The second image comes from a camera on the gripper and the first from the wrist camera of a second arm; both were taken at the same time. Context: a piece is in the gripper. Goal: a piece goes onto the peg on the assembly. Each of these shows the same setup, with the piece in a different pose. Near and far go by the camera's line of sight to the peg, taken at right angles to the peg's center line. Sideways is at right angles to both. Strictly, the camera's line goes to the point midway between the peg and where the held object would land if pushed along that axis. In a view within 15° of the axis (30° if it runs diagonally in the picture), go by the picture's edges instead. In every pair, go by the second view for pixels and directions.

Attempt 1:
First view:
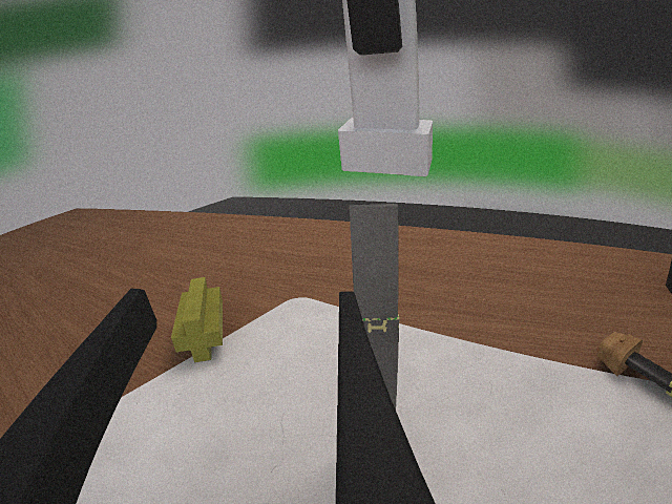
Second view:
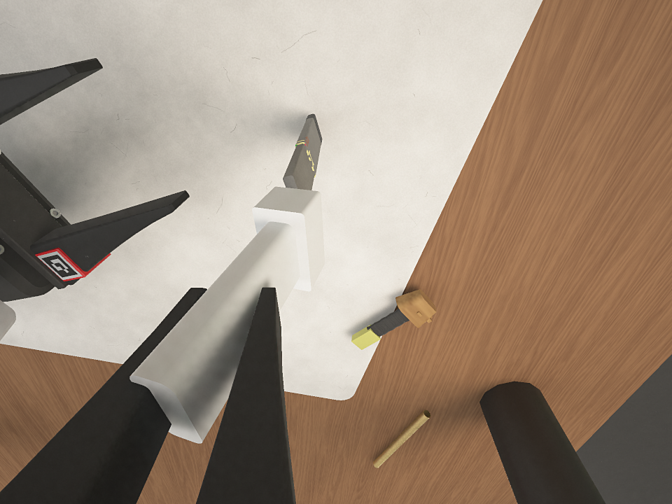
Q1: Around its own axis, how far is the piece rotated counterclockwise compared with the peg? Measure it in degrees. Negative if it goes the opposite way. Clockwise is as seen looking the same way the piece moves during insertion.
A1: -15
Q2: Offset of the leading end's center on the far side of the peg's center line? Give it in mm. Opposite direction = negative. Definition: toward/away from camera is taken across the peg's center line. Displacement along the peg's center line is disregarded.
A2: +4
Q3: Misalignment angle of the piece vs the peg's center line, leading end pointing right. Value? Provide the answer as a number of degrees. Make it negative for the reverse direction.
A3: +15
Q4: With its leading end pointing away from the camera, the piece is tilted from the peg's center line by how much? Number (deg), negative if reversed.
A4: -9
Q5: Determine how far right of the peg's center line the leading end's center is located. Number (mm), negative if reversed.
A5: +4
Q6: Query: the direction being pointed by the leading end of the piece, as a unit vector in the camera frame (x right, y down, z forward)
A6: [0.30, -0.57, 0.77]

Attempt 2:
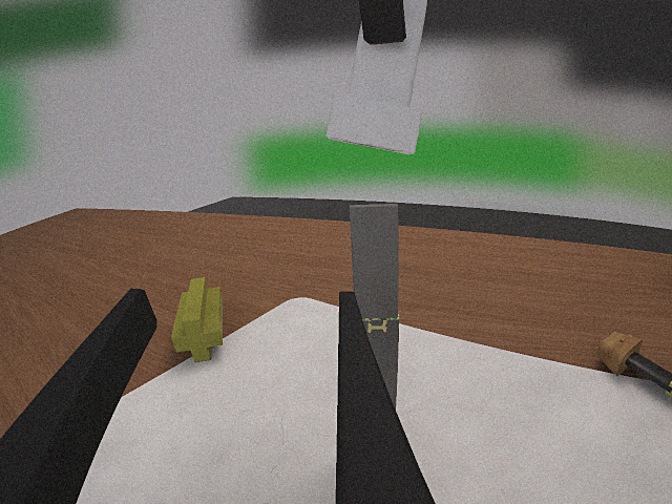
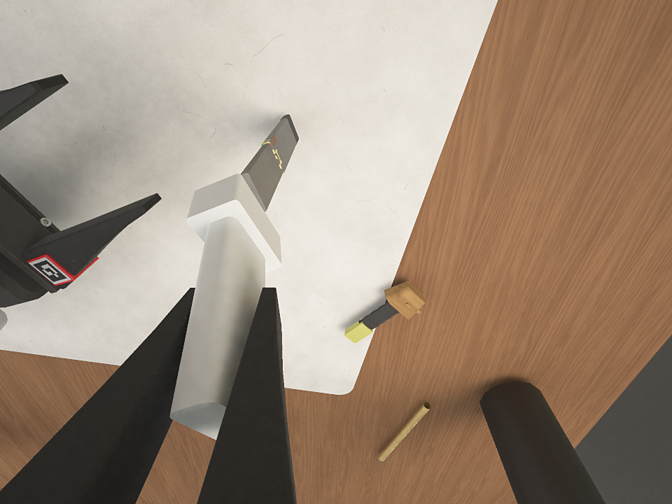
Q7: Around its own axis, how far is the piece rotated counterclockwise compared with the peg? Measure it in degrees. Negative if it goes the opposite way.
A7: 0
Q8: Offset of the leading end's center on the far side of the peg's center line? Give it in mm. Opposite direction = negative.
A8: -1
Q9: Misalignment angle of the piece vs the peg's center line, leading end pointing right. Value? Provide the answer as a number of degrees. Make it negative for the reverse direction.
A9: -14
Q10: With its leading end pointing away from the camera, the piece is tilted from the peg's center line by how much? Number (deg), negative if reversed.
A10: -3
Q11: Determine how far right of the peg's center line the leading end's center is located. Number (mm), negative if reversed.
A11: 0
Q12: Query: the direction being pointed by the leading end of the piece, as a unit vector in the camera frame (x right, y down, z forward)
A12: [-0.15, -0.67, 0.72]

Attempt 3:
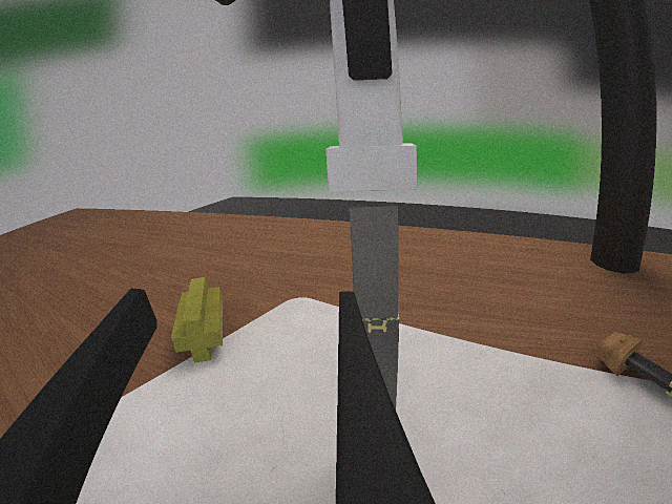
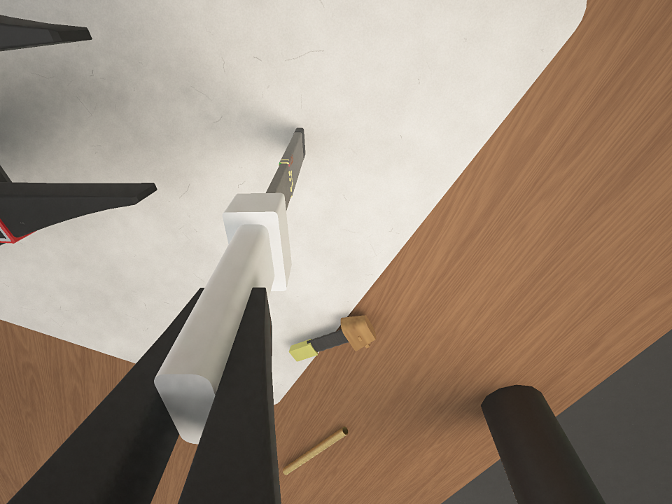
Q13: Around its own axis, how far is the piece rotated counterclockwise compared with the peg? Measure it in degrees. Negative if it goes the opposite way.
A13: 0
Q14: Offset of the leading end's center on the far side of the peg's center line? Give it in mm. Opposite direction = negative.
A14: 0
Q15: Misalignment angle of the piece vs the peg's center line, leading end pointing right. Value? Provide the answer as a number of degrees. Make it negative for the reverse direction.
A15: 0
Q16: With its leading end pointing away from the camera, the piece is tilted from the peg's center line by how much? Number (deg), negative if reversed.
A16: 0
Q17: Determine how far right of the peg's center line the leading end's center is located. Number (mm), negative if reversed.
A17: 0
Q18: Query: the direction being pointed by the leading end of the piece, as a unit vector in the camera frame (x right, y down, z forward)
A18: [0.02, -0.53, 0.85]

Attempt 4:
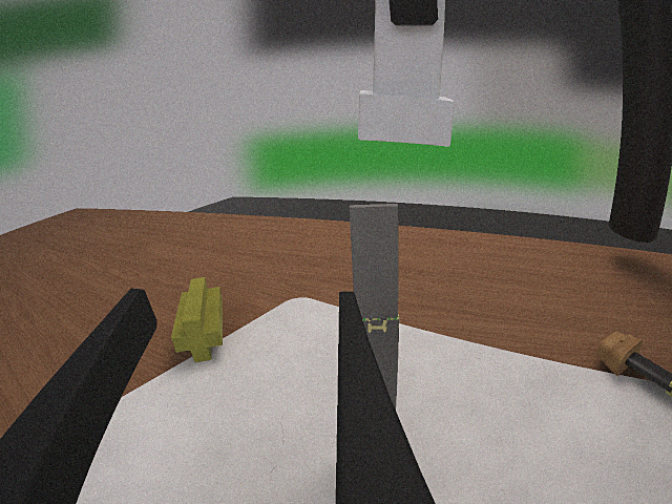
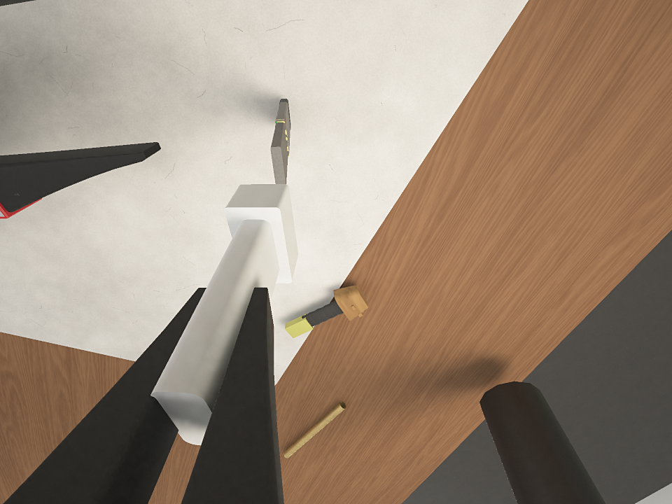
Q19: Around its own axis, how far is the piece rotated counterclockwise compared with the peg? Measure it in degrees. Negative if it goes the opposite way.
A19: 0
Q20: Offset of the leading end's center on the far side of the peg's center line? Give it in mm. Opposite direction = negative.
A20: +10
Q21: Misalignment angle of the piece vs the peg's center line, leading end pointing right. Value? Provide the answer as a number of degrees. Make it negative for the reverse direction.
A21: +8
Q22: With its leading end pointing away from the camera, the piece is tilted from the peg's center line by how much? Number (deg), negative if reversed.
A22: -8
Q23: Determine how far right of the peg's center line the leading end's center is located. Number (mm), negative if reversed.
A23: 0
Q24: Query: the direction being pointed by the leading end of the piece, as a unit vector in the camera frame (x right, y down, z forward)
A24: [0.07, -0.62, 0.78]

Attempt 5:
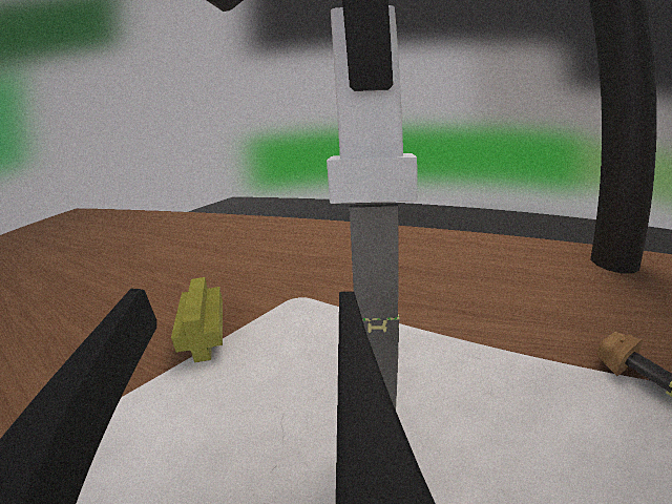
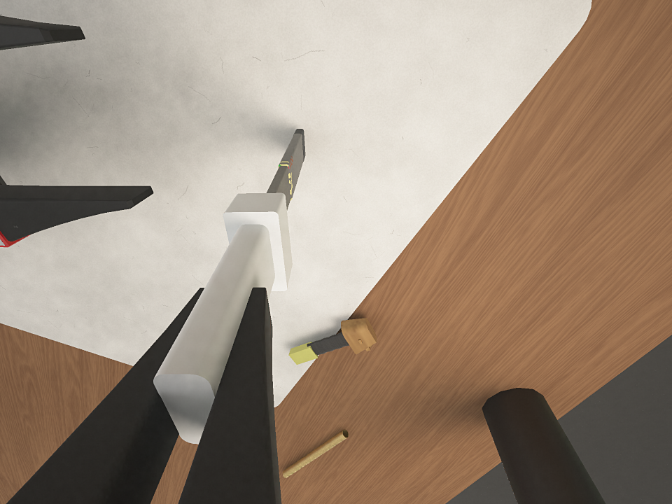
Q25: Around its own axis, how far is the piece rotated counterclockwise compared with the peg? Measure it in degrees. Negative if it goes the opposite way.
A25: 0
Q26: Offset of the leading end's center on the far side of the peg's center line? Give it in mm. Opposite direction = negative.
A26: 0
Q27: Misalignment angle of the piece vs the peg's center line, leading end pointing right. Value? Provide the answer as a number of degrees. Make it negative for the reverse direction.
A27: 0
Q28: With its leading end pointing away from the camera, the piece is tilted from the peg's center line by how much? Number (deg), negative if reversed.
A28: 0
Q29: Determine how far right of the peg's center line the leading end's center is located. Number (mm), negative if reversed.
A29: 0
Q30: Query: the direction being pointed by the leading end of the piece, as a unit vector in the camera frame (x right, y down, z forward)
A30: [0.02, -0.53, 0.85]
